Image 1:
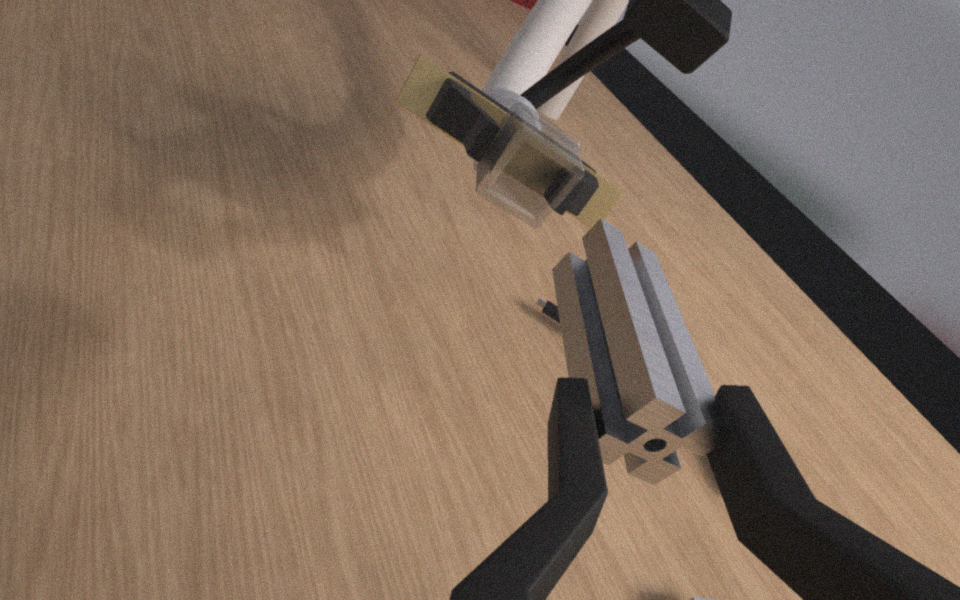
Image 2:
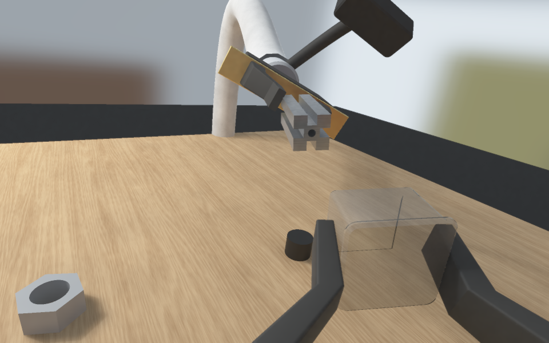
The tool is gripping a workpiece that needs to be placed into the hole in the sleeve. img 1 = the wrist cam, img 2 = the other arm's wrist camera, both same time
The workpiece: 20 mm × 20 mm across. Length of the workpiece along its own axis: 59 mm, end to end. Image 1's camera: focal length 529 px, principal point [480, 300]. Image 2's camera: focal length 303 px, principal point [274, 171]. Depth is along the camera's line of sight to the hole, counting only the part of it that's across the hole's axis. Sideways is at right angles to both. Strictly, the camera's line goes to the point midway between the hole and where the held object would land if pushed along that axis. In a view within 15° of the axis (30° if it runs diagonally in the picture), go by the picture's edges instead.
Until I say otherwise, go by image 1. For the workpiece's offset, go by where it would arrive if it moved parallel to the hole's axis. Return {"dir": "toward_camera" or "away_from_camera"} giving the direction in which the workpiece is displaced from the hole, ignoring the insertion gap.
{"dir": "toward_camera"}

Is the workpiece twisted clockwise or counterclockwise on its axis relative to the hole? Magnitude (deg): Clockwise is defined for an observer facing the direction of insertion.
0 degrees

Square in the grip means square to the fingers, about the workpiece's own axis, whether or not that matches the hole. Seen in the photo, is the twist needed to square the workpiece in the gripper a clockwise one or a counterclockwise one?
It's a counterclockwise twist.

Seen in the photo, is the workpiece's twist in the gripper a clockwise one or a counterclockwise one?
It's a clockwise twist.
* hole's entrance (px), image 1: [529, 182]
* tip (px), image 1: [603, 261]
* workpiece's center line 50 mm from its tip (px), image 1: [643, 405]
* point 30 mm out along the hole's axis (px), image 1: [534, 224]
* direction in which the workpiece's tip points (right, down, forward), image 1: [0.01, -0.64, 0.77]
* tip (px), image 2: [311, 133]
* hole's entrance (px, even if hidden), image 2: [366, 224]
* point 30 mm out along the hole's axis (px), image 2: [342, 187]
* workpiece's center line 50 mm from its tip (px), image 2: [297, 111]
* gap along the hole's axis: 63.5 mm
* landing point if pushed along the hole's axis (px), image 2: [348, 186]
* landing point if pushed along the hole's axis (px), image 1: [574, 160]
